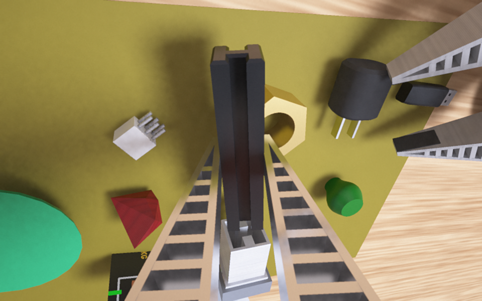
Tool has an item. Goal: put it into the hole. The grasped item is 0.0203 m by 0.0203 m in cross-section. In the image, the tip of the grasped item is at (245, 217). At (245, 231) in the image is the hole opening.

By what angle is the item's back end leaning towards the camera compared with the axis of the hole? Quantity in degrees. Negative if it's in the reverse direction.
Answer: +3.0
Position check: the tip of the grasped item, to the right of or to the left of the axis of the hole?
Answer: Left
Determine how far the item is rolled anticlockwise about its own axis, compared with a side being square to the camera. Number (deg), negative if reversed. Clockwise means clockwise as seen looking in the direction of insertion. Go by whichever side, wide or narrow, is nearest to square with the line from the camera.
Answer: 0.0
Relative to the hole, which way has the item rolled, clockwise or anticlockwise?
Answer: Clockwise
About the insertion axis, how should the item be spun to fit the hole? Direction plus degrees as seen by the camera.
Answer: CCW 14.9°
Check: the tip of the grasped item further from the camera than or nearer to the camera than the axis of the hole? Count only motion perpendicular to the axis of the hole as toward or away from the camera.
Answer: Further
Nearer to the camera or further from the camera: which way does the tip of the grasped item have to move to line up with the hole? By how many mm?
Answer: Nearer, 1 mm
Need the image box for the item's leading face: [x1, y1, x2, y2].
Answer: [230, 206, 260, 230]
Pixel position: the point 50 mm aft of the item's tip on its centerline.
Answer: (241, 151)
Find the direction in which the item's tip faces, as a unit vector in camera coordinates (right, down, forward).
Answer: [0.04, 0.80, 0.60]
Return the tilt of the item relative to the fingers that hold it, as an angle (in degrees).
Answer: 90.0°
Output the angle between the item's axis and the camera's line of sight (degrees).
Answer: 39.9°
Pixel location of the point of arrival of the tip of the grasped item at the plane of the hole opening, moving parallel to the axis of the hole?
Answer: (243, 229)
